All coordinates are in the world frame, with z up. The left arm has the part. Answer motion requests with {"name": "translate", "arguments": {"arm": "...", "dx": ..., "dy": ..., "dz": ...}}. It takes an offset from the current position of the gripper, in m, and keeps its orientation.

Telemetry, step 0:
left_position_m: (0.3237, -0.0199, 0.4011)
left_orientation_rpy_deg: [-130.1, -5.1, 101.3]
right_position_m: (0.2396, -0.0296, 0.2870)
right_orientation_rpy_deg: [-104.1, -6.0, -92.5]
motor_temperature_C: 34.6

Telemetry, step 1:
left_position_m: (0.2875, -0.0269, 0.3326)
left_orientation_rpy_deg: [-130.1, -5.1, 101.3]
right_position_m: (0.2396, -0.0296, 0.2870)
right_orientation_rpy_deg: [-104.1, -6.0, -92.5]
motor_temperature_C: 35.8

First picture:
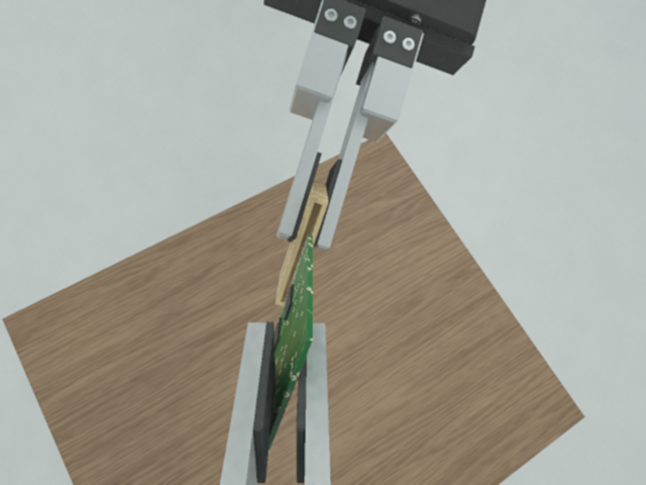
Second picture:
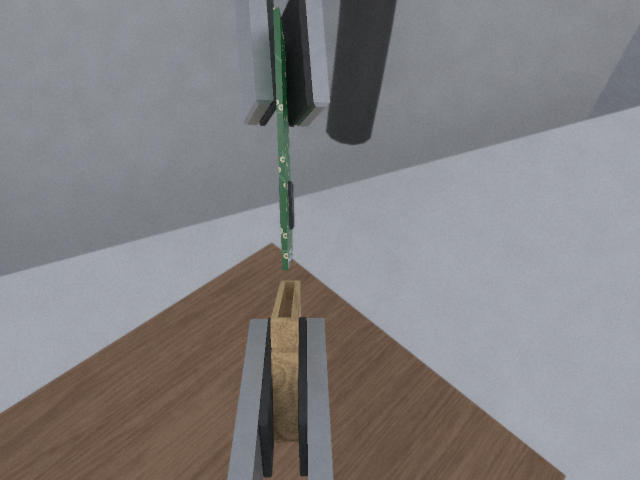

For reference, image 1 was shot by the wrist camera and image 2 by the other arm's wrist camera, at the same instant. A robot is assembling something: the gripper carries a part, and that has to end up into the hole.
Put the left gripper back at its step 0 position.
{"name": "translate", "arguments": {"arm": "left", "dx": 0.0362, "dy": 0.0070, "dz": 0.0685}}
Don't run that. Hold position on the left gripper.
{"name": "translate", "arguments": {"arm": "left", "dx": 0.0000, "dy": 0.0000, "dz": 0.0000}}
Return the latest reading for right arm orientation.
[-104.1, -6.0, -92.5]
